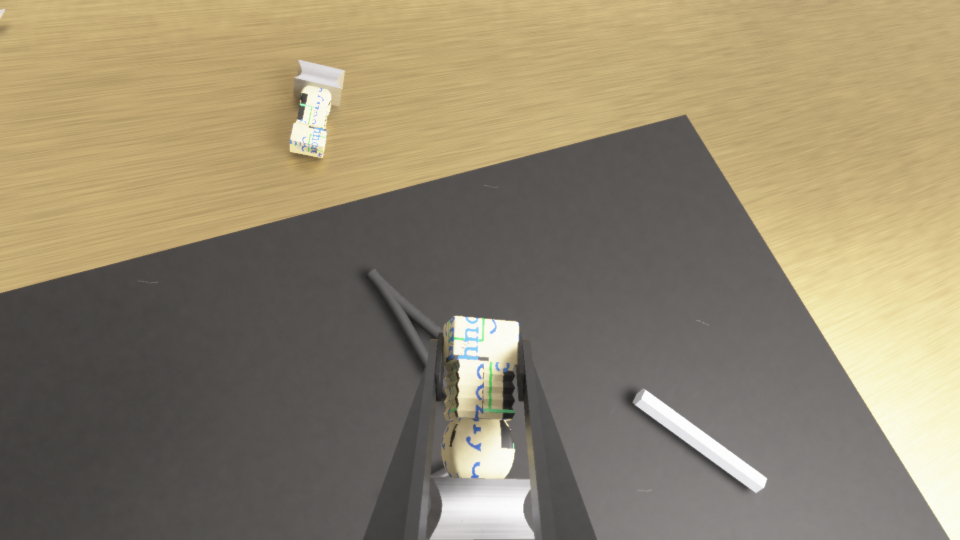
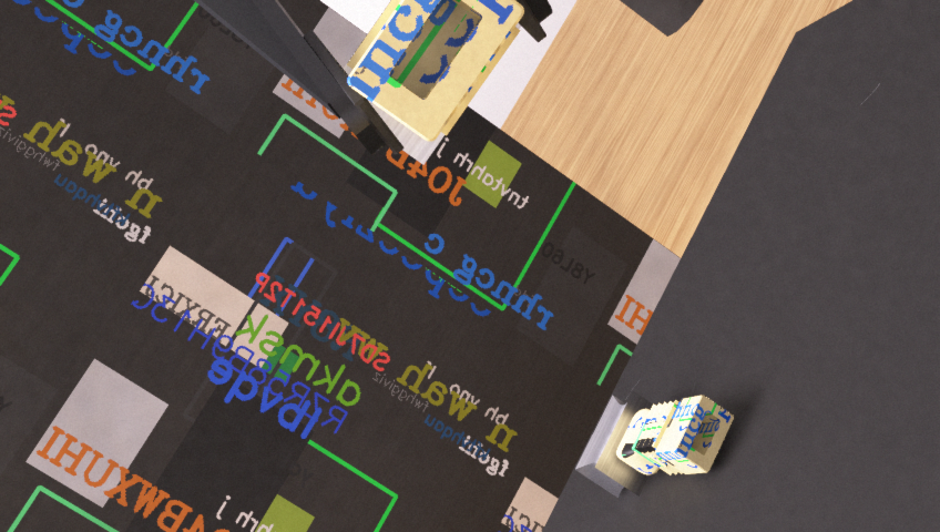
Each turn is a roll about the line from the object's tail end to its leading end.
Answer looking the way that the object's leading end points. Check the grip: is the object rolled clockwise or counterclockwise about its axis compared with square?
clockwise

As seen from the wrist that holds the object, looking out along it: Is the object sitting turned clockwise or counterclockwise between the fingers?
clockwise

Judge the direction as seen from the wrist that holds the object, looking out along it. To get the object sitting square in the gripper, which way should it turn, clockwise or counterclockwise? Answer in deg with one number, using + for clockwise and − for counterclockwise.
-17

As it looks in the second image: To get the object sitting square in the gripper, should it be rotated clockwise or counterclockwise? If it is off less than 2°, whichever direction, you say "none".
clockwise
